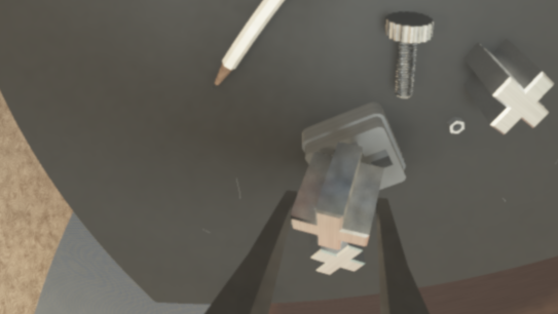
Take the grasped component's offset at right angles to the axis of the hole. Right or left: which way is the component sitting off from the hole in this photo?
left
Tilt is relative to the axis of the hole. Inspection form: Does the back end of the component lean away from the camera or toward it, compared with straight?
The back end leans 7.5° away from the camera.
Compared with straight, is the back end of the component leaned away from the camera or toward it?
Away from the camera
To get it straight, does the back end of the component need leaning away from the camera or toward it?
Toward the camera
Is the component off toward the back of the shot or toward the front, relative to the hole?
Toward the front
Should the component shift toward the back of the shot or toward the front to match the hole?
Toward the back
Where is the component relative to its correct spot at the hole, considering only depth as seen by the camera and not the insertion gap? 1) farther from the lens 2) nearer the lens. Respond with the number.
2
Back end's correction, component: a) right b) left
a
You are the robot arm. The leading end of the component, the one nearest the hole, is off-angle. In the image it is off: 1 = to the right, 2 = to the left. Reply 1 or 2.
1
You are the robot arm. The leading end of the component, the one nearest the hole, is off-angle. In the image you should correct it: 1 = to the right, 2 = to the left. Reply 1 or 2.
2
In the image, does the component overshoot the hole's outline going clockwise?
Yes.
